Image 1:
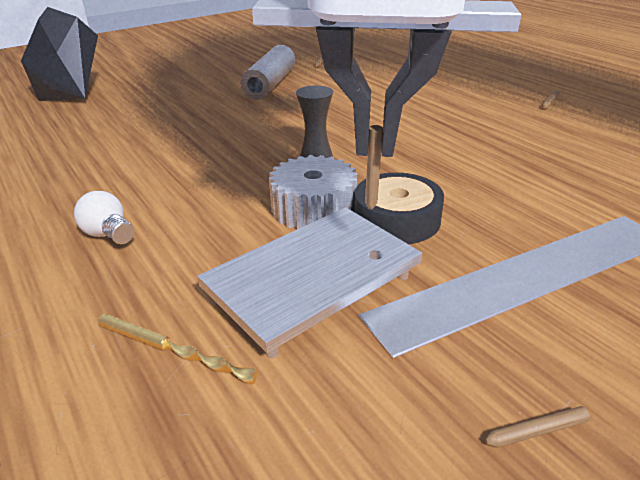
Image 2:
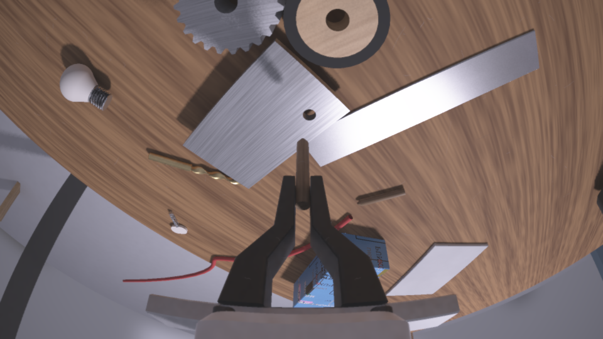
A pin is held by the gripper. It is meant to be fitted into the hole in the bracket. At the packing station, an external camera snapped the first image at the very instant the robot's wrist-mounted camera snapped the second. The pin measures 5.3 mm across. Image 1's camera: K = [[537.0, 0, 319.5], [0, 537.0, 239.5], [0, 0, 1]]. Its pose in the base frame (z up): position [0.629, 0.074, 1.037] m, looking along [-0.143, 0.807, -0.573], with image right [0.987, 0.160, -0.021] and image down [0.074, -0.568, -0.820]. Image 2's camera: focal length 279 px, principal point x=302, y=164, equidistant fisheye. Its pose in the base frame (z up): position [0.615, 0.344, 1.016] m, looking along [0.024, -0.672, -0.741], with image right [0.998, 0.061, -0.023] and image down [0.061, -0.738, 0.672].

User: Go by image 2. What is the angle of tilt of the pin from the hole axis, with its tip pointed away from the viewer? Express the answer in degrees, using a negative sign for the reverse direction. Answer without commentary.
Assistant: -2
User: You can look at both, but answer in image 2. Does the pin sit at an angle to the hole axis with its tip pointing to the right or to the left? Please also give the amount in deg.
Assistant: 1° left
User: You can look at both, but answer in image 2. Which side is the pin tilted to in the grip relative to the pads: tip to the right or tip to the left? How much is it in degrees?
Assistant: 0°
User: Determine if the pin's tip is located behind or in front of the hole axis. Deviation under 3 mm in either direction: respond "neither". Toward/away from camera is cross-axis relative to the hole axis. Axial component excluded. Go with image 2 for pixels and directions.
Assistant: neither
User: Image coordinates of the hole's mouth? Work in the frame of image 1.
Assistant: x=375, y=254
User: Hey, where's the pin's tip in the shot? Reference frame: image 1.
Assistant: x=370, y=208
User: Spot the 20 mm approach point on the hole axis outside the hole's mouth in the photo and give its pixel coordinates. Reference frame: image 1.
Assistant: x=377, y=216
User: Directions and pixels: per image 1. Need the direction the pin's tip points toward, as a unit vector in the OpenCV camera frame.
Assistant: [0.00, 0.80, 0.60]
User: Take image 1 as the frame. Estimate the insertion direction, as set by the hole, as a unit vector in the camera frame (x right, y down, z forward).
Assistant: [0.02, 0.82, 0.57]
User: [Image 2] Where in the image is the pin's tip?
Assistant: x=302, y=139
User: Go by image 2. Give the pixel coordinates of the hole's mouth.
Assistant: x=309, y=114
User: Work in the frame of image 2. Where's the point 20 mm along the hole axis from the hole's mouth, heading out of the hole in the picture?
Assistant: x=309, y=138
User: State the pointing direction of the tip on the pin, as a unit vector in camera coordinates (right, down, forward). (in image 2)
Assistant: [0.00, -0.70, 0.72]
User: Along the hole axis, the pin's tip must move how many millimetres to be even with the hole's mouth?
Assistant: 23.2 mm
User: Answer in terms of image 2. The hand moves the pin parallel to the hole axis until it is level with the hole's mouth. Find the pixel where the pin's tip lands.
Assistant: x=303, y=112
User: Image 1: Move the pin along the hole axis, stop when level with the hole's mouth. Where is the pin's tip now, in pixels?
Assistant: x=369, y=252
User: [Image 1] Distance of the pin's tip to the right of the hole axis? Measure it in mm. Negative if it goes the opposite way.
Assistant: -2.9
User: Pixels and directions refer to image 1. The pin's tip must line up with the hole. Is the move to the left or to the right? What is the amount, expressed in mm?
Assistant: 2.9 mm right
